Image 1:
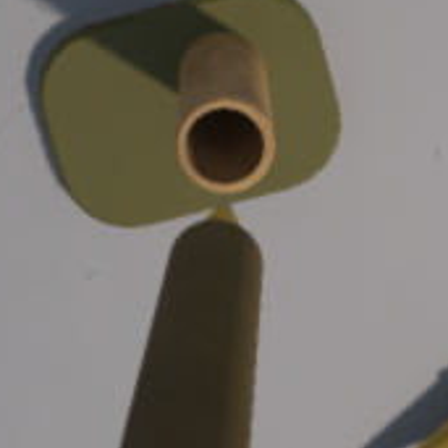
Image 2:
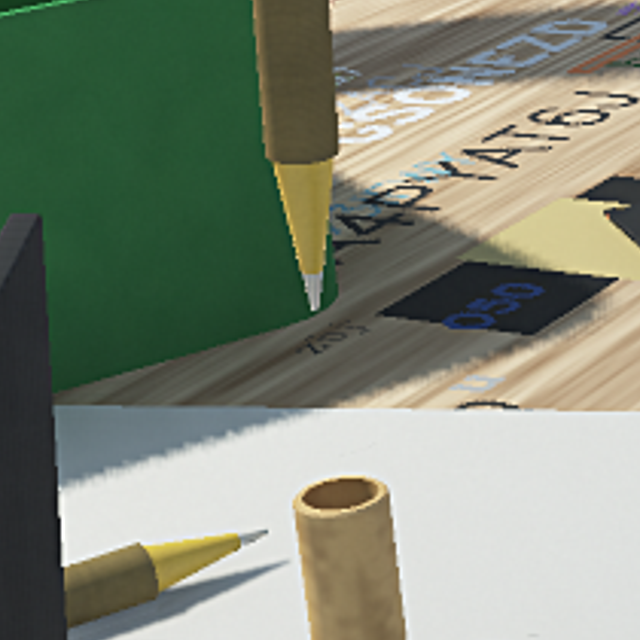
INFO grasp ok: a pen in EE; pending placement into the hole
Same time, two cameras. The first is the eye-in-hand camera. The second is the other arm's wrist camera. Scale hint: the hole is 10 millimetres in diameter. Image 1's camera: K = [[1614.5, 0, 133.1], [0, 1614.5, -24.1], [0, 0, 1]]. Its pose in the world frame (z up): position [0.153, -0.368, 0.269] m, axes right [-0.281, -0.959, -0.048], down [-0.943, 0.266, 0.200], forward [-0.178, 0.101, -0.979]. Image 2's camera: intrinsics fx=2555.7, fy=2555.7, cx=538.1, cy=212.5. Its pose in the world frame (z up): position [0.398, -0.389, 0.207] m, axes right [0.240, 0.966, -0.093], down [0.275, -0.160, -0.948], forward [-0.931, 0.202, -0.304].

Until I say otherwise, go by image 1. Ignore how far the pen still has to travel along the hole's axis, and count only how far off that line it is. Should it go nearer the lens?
No
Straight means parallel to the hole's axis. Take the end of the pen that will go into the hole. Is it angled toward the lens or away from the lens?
Away from the lens
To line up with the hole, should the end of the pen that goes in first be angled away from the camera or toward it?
toward
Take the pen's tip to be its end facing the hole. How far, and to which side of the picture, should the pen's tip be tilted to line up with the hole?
3° to the left
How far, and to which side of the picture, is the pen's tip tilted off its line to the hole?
3° to the right
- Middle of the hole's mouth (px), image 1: (224, 146)
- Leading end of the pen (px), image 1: (225, 204)
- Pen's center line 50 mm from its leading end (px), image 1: (196, 381)
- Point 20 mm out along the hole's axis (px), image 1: (225, 199)
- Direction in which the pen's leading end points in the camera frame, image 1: [0.10, -0.14, 0.98]
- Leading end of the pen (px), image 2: (315, 308)
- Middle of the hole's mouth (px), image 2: (340, 494)
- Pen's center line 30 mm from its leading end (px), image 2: (297, 82)
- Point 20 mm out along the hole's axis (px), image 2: (322, 350)
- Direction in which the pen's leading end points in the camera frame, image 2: [0.04, 0.93, 0.36]
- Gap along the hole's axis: 26.2 mm
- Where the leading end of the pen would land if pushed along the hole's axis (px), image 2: (339, 499)
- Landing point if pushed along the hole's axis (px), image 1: (224, 133)
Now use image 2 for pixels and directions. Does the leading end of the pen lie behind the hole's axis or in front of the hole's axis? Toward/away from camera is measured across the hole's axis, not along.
In front
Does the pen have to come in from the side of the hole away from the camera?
No
